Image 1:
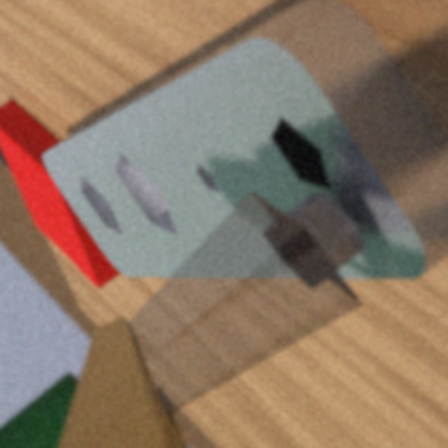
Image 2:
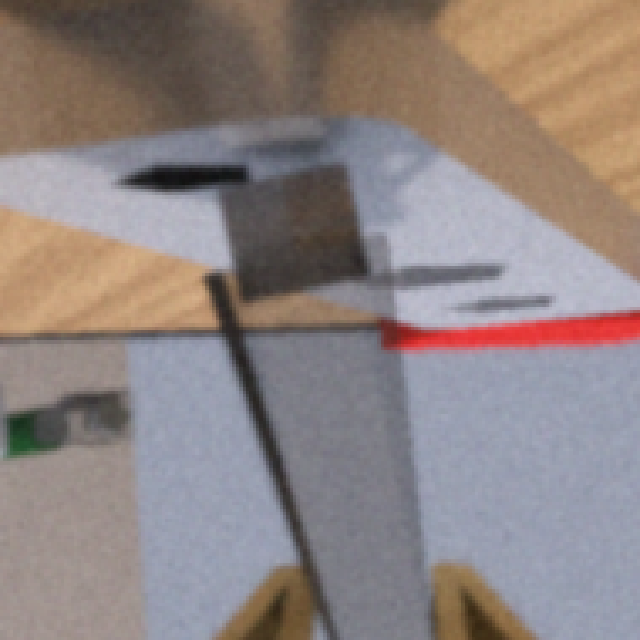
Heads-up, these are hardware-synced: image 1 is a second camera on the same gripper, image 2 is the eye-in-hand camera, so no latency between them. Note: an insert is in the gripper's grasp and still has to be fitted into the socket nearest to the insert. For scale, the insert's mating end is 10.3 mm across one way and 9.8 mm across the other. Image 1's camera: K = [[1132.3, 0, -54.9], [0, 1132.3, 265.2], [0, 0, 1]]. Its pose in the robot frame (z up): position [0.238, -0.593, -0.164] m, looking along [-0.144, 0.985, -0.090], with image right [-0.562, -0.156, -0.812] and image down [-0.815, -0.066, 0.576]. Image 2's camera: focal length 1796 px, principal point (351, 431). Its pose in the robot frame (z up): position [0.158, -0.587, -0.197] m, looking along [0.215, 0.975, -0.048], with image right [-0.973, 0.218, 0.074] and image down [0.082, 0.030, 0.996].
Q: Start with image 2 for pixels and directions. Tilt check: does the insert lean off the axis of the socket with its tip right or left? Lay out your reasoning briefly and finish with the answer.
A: Tip at (282, 176)
30 mm back along its center line: (363, 544)
If it were straight, that would be at (310, 558)
The difference has a component of 56.6 px right
At about 12.66 px/mm, that's 56.6 / 12.66 = 4.5 mm
Its rear end leans asin(4.5 / 30) = 9° that way, so its tip points left
=> left
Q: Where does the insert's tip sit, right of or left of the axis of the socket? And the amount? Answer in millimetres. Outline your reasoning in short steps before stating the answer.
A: Tip at (282, 176), socket at (186, 178)
Gap along the axis ≈ 1.6 mm
Pushed straight in, it lands at (280, 156)
Its miss has a component of 95.4 px right
Scale that way ≈ 12.51 px/mm
Offset = 95.4 / 12.51 = 7.6 mm
=> right, 7.6 mm
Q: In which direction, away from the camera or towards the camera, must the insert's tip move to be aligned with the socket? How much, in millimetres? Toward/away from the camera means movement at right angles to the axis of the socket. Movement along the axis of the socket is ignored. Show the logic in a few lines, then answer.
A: Image 2: tip at (282, 176), socket at (186, 178)
Image 1: tip at (340, 216), socket at (300, 155)
Let g be the gap along the axis, d the offset away from image 2's camera, and s the offset to the right in image 2
s ≈ 7.6 mm
In image 2 it looks 0.2 mm out along the axis: 0.98 g + 0.19 d - 0.01 s = 0.2
In image 1 it looks 9.8 mm across the axis (down is positive): -0.5 d + 0.87 s = 9.8
Solving: g = 1.5 mm, d = -6.4 mm
=> away, 6.4 mm
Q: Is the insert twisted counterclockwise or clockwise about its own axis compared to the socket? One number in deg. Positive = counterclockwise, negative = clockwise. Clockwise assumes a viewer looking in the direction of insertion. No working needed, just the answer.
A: -16
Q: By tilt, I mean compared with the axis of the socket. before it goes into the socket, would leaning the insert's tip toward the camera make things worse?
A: yes
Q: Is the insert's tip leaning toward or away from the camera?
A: It's leaning toward the camera.
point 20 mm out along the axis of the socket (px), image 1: (184, 239)
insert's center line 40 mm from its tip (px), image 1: (107, 401)
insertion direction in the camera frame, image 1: [0.81, -0.58, 0.09]
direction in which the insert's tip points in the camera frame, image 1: [0.77, -0.63, -0.11]
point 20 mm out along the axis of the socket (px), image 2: (203, 422)
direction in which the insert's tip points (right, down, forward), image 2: [-0.21, -0.97, -0.12]
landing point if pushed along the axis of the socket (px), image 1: (349, 210)
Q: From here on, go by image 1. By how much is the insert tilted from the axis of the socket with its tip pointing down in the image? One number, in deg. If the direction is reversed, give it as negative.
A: -3
